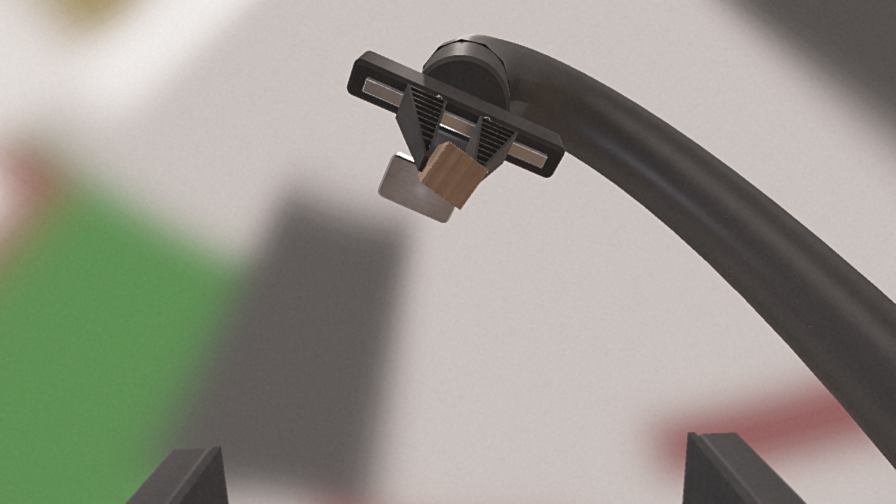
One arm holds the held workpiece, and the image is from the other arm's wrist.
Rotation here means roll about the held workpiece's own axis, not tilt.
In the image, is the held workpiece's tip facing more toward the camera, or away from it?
Toward

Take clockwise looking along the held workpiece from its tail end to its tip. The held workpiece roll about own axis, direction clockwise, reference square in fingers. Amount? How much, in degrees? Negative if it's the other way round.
-13

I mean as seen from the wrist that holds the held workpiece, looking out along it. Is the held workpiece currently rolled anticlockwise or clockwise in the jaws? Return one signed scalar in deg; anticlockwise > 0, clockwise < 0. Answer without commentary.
13

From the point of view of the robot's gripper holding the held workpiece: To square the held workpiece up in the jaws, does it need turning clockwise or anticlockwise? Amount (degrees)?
13 deg clockwise
